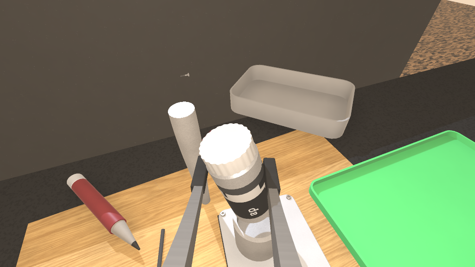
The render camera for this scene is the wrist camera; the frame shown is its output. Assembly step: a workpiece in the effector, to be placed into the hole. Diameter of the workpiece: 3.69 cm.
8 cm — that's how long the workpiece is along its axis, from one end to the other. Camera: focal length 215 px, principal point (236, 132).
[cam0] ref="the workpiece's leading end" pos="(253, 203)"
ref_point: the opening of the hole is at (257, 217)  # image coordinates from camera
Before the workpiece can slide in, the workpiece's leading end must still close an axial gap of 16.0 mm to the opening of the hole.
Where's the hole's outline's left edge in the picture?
(236, 216)

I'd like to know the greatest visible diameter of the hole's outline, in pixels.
42 px

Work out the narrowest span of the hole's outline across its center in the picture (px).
38 px

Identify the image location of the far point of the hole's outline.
(257, 199)

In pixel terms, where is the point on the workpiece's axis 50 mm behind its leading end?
(237, 169)

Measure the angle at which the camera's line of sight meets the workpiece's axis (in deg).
30°

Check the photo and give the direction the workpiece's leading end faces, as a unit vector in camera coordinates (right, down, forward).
[0.28, 0.70, 0.66]

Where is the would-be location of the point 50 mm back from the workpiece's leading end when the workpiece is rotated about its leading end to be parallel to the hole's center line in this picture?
(252, 162)

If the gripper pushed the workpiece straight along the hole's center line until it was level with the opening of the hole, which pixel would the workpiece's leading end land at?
(253, 213)

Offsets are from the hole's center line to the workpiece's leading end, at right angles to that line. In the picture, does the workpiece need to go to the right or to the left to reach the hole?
It needs to go to the right.

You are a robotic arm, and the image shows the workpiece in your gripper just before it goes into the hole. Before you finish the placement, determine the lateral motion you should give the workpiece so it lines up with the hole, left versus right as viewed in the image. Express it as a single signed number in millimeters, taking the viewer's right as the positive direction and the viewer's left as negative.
+3.4 mm

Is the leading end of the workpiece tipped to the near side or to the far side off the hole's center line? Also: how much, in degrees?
Far side, 6°

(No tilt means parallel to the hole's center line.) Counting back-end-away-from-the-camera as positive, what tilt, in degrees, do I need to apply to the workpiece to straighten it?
6 degrees

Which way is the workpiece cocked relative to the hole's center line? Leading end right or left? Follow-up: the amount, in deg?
Right, 12°

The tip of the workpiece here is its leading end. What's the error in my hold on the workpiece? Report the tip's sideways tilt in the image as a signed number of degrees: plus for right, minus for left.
12°

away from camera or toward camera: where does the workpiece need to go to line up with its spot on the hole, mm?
toward camera, 3.6 mm

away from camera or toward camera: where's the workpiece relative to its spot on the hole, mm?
away from camera, 3.6 mm
